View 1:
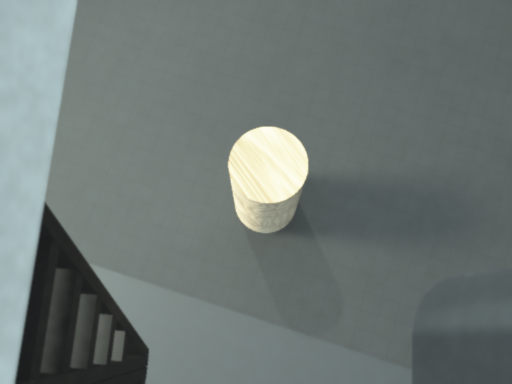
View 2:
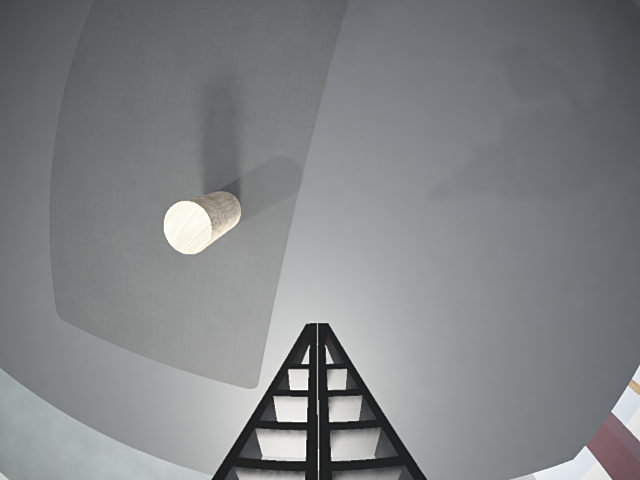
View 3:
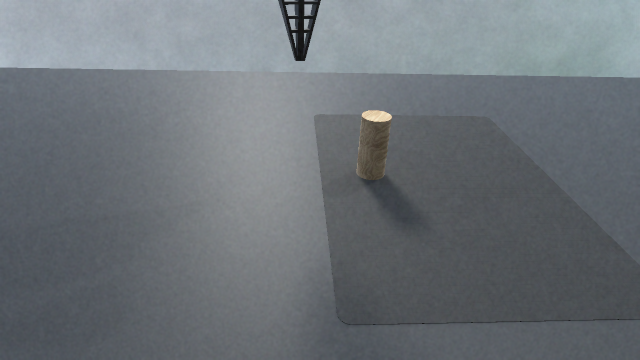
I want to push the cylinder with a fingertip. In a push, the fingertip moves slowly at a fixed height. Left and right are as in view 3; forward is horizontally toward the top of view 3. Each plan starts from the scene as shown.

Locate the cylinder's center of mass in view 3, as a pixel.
[373, 145]

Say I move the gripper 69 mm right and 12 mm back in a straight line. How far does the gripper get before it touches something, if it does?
All the way

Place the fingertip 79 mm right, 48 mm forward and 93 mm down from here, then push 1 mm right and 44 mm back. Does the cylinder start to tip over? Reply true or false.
false

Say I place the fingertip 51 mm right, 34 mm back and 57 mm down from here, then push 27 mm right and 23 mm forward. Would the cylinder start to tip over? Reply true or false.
true
